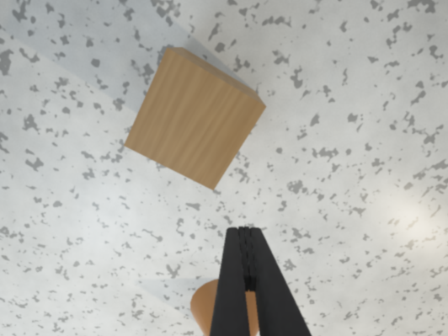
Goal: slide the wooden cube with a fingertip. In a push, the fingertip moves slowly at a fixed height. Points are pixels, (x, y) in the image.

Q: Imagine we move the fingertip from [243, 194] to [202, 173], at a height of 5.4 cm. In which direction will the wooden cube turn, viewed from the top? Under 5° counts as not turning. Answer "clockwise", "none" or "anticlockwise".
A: clockwise
